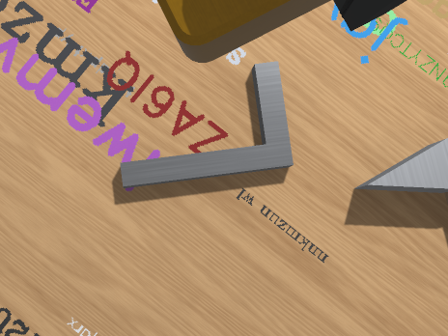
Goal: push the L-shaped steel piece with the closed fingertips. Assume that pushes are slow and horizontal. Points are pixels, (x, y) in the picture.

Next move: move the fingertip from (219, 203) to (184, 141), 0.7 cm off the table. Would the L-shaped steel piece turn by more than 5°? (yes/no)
yes
